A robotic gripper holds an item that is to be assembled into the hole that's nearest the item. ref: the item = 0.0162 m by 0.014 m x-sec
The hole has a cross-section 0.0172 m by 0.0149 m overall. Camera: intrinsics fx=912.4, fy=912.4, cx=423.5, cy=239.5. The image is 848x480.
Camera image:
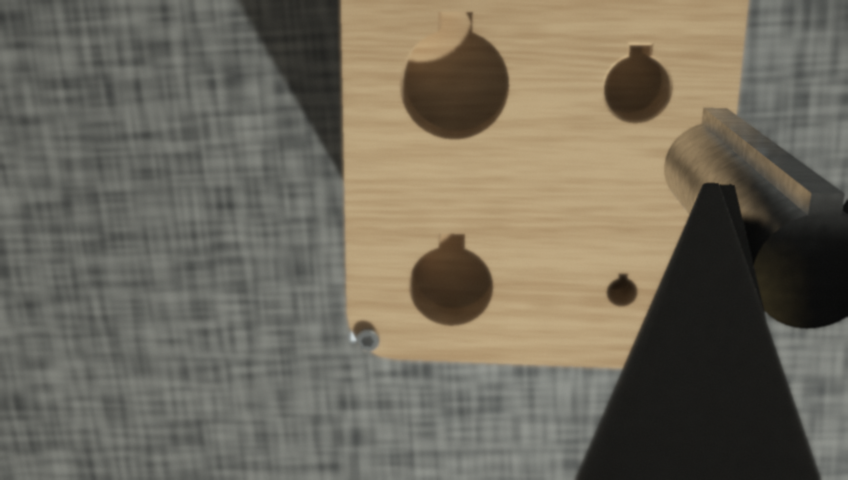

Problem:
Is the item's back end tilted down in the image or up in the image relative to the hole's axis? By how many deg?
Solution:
down, 3°
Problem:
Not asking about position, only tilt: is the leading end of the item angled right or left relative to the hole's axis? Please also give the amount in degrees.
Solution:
left, 3°
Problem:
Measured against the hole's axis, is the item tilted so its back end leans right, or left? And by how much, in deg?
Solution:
right, 3°
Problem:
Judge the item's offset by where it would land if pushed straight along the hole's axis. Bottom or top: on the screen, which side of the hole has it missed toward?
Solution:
bottom
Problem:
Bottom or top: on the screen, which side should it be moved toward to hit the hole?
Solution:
top
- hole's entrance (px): [637, 88]
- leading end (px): [708, 165]
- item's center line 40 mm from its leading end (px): [800, 257]
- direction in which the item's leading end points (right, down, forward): [0.03, -0.34, 0.94]
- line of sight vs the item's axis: 22°
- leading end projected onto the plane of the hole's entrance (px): [643, 103]
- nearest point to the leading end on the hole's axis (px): [699, 144]
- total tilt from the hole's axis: 5°
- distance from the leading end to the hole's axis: 3.7 mm
